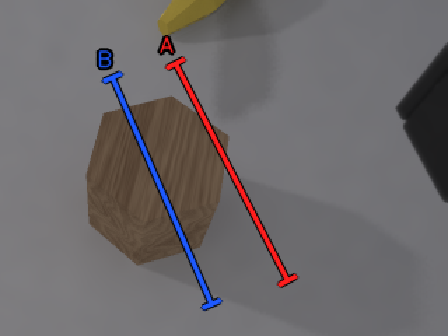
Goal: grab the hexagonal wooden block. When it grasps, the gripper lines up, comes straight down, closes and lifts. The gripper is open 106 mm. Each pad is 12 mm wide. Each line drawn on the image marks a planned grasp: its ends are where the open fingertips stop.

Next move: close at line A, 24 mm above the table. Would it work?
No
